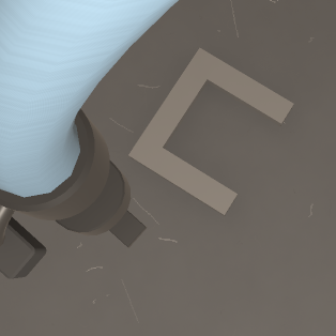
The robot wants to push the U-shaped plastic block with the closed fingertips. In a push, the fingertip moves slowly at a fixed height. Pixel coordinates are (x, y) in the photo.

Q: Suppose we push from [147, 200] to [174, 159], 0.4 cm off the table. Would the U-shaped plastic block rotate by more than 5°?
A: No.
